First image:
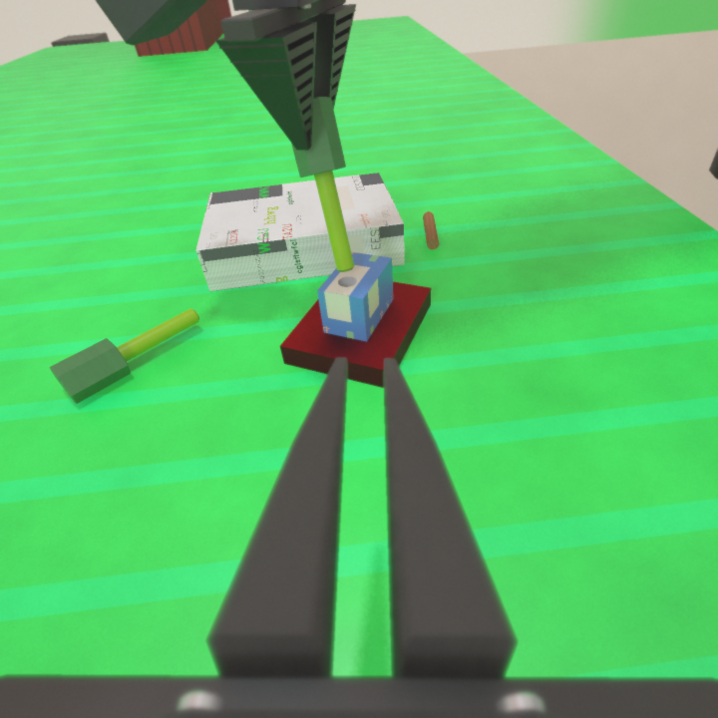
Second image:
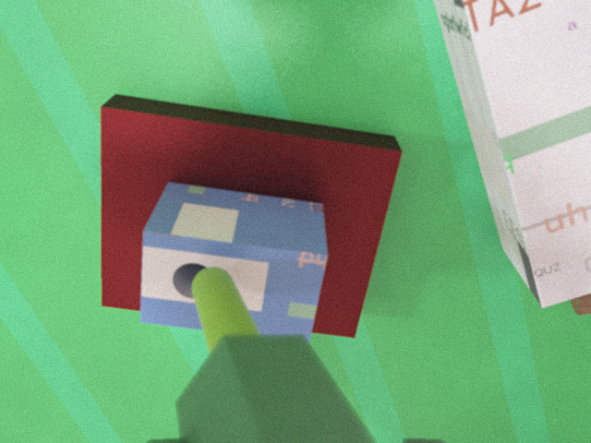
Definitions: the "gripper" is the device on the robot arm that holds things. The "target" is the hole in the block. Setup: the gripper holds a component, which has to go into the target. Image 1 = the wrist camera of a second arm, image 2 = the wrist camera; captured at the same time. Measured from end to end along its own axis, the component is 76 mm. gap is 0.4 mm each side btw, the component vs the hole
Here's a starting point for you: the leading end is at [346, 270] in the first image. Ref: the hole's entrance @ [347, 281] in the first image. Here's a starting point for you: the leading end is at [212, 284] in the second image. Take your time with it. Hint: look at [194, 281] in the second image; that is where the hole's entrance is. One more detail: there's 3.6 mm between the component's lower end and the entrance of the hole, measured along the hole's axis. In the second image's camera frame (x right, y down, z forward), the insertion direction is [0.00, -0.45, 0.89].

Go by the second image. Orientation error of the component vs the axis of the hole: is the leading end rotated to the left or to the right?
left

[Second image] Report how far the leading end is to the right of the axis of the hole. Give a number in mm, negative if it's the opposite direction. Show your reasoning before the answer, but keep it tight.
Leading end at [212, 284], hole at [194, 281]
Gap along the axis ≈ 3.6 mm
Pushed straight in, it lands at [214, 275]
Its miss has a component of 18.1 px to the right
Scale that way ≈ 4.52 px/mm
Offset = 18.1 / 4.52 = 4.0 mm
Final answer: +4.0

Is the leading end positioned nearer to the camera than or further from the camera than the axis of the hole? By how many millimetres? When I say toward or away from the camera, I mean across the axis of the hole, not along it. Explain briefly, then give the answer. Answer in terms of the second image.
The second image: leading end at [212, 284], hole at [194, 281]
The first image: leading end at [346, 270], hole at [347, 281]
Let g be the gap along the axis, d the offset away from the second image's camera, and s the offset to the right in the second image
s ≈ 4.0 mm
In the second image it looks -0.3 mm out along the axis: 0.57 g + 0.82 d - 0.02 s = -0.3
In the first image it looks 5.7 mm out along the axis: 0.85 g - 0.31 d + 0.43 s = 5.7
Solving: g = 3.7 mm, d = -2.8 mm
Final answer: 2.8 mm nearer

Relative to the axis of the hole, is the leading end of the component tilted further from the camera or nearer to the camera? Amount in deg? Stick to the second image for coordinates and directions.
17° further
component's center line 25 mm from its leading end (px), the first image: [334, 220]
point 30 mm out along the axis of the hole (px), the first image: [341, 225]
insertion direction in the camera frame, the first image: [0.06, 0.74, 0.67]
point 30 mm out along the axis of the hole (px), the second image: [166, 375]
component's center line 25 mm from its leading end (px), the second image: [230, 332]
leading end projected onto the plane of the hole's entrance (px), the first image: [347, 276]

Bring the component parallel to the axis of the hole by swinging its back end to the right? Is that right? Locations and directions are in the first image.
yes
